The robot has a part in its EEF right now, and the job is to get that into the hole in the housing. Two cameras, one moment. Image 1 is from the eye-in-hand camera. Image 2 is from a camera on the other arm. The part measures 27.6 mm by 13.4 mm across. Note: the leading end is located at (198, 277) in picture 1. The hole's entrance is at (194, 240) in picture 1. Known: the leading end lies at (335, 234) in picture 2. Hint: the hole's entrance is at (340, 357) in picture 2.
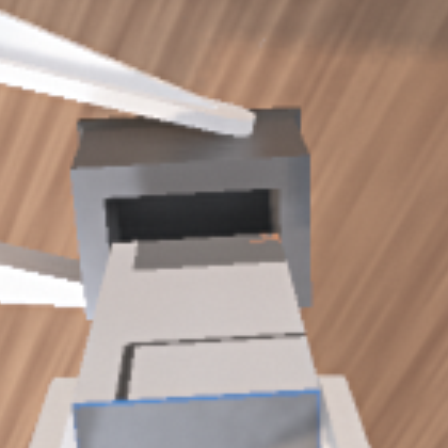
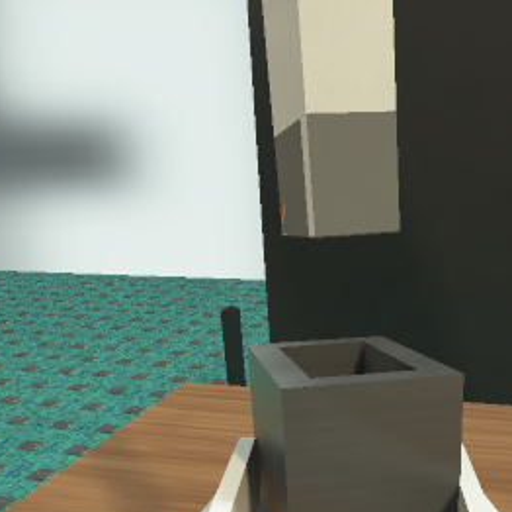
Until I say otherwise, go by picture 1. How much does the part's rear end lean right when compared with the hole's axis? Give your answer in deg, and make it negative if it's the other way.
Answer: -1
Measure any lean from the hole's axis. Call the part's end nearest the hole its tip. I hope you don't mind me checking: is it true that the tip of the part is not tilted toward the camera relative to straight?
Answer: Yes
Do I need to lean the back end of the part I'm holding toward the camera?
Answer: No.
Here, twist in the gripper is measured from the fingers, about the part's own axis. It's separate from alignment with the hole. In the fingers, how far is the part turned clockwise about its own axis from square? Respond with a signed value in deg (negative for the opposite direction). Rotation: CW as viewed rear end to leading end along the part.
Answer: -3
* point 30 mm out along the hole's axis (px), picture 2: (335, 175)
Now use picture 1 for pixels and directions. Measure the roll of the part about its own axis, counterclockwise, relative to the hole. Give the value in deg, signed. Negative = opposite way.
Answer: 1
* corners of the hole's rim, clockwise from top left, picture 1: (103, 198), (280, 187), (281, 281), (112, 290)
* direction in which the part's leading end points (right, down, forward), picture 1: [0.00, -0.44, 0.90]
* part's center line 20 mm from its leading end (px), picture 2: (327, 101)
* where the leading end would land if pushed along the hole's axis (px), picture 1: (196, 239)
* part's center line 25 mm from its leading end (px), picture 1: (198, 327)
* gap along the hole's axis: 20.8 mm
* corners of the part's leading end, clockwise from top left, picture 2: (282, 236), (351, 231), (399, 232), (315, 238)
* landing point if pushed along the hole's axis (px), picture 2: (339, 357)
